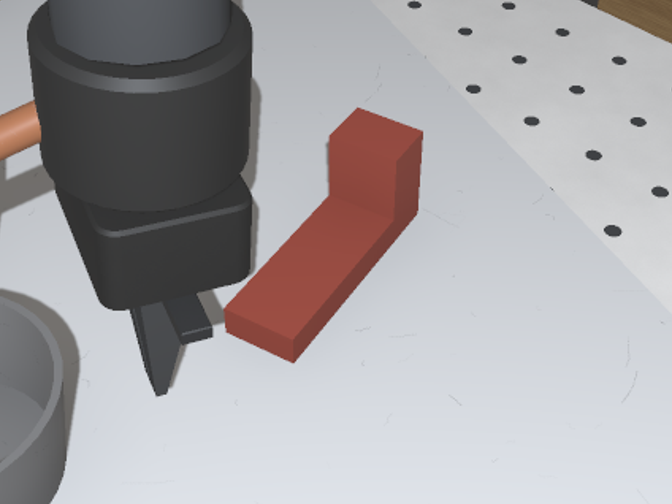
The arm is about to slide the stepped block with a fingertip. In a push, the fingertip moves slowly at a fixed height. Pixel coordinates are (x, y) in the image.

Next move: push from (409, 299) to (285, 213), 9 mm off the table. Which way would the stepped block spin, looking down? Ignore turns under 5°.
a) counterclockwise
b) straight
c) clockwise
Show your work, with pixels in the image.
In the image, it goes mostly left.
The center of mass is at (344, 224). Projected to the push's height, it's at (344, 238).
The push's line passes below the center of mass.
Pushing left, below the center of mass, turns it clockwise.
Answer: c
